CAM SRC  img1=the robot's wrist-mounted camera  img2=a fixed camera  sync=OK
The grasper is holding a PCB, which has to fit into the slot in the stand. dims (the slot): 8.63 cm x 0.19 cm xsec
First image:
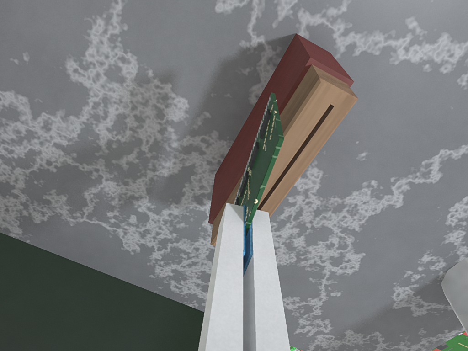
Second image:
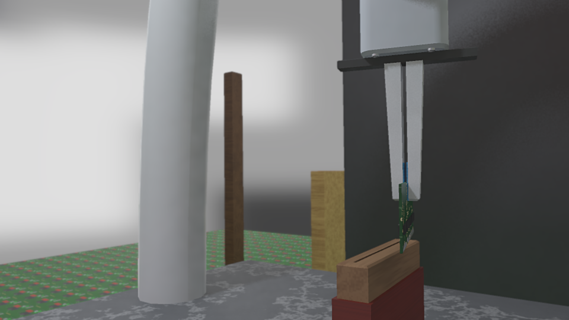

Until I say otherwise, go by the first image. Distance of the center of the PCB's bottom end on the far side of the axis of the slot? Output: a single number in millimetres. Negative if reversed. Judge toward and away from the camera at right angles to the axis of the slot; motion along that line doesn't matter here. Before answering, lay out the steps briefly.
The first image: leading end at (242, 181), slot at (278, 181)
The second image: leading end at (407, 241), slot at (380, 250)
Let g be the gap along the axis, d the offset away from the first image's camera, and s the offset to the right in the first image
s ≈ -16.4 mm
In the first image it looks -2.3 mm out along the axis: 0.57 g + 0.82 d + 0.07 s = -2.3
In the second image it looks 6.0 mm out along the axis: 0.98 g + 0.17 d - 0.04 s = 6.0
Solving: g = 6.5 mm, d = -5.9 mm
=> -5.9

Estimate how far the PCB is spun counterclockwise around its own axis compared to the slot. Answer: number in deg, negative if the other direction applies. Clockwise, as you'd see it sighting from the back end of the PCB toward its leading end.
12

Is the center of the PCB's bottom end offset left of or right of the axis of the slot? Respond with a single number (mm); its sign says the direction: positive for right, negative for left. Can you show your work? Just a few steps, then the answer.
Leading end at (242, 181), slot at (278, 181)
Gap along the axis ≈ 6.5 mm
Pushed straight in, it lands at (242, 173)
Its miss has a component of 34.8 px left
Scale that way ≈ 2.13 px/mm
Offset = 34.8 / 2.13 = 16.3 mm
=> -16.3
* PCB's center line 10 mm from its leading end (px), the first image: (242, 194)
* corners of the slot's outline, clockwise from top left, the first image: (328, 107), (331, 109), (240, 238), (236, 237)
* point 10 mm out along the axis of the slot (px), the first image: (280, 194)
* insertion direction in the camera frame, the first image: [0.03, -0.55, 0.83]
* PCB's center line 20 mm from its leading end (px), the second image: (407, 210)
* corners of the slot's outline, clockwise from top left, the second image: (354, 261), (398, 241), (401, 241), (357, 262)
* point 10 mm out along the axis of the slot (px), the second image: (380, 235)
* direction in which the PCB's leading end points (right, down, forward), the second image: [0.01, 1.00, -0.03]
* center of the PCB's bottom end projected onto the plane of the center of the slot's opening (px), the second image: (407, 251)

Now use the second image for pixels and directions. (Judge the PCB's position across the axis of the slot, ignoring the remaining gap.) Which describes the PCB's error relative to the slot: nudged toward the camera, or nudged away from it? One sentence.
It's nudged toward the camera.

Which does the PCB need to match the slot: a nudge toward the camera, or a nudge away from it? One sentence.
It needs a nudge away from the camera.

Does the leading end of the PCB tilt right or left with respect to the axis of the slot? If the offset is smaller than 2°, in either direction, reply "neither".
neither
